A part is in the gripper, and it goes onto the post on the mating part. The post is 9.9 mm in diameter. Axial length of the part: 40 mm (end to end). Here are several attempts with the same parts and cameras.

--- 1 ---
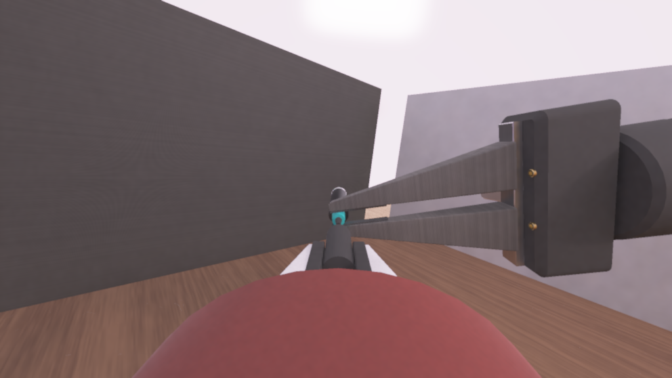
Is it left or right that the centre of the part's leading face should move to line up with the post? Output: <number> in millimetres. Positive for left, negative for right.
0.3
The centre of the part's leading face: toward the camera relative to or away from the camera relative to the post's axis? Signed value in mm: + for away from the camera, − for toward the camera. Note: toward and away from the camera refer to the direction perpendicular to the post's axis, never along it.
-0.2
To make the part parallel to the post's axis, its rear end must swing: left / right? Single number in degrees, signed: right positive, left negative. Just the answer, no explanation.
0
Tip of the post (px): [338, 224]
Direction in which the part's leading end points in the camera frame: [0.01, -0.19, 0.98]

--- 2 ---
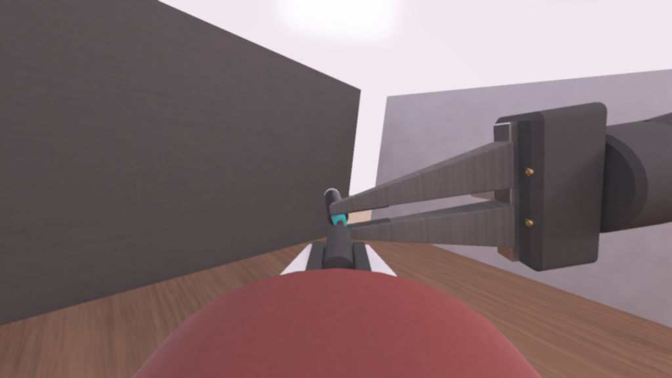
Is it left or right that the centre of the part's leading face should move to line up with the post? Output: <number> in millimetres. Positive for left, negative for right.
-3.0
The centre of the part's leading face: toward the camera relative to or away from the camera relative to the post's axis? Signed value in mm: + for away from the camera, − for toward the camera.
-1.0
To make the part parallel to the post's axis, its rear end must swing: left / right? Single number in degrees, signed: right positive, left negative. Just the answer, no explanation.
5
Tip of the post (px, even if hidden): [341, 228]
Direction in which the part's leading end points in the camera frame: [0.01, -0.19, 0.98]

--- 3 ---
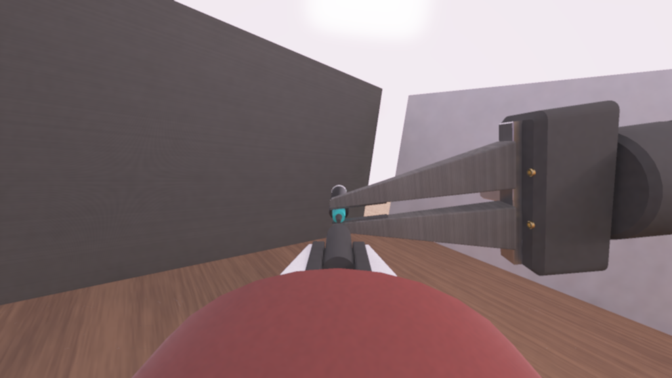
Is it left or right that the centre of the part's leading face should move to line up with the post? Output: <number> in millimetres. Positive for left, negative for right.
0.1
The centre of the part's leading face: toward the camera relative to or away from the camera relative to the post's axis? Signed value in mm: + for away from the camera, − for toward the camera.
1.6
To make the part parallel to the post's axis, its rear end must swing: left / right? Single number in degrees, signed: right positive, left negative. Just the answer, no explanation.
0
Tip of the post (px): [338, 221]
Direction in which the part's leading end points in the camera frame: [0.02, -0.19, 0.98]

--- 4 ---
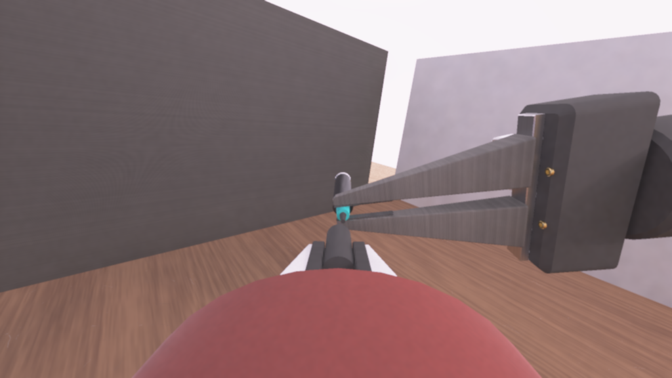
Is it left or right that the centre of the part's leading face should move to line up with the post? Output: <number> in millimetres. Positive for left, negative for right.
-2.6
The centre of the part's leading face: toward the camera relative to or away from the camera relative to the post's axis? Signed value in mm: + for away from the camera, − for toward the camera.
0.3
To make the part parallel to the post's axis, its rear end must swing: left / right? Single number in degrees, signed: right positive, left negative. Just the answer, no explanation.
-1
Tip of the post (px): [342, 221]
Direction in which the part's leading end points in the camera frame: [0.01, -0.19, 0.98]

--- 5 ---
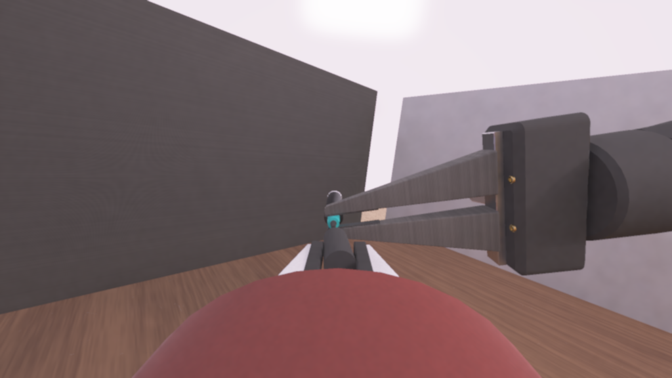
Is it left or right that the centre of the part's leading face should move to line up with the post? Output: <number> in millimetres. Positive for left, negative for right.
1.5
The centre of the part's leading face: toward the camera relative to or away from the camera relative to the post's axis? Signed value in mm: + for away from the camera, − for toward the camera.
-3.9
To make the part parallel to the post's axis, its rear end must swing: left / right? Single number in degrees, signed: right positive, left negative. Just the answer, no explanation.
-3
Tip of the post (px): [333, 227]
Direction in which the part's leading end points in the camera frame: [-0.06, -0.08, 1.00]

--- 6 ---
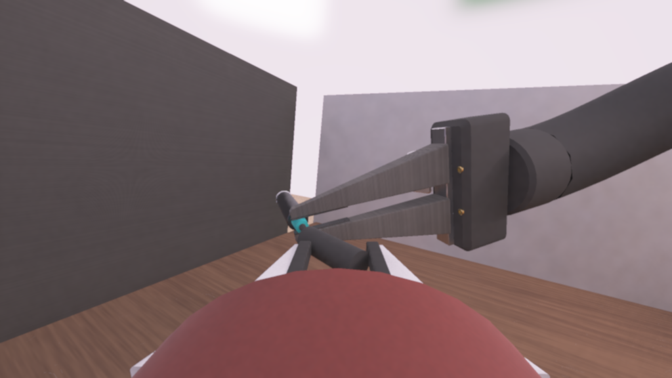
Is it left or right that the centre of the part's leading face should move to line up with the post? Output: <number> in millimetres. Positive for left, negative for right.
-2.3
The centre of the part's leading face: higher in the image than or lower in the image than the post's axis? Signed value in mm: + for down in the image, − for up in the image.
-2.2
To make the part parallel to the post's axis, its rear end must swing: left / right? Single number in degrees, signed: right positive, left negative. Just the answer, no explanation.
-22
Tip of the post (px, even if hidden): [305, 232]
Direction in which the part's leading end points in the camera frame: [-0.67, -0.16, 0.73]

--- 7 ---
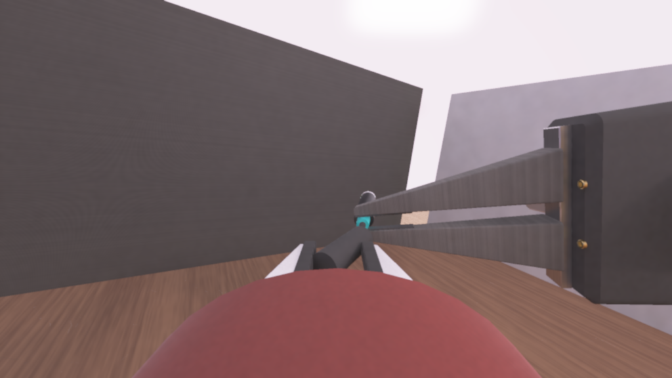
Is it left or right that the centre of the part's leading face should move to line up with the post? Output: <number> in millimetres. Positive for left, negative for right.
1.0
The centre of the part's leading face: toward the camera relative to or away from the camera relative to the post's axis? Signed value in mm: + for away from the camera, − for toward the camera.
-4.1
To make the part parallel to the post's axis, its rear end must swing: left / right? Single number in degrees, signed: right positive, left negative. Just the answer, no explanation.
20
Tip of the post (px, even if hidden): [361, 229]
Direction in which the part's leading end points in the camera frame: [0.51, -0.15, 0.85]
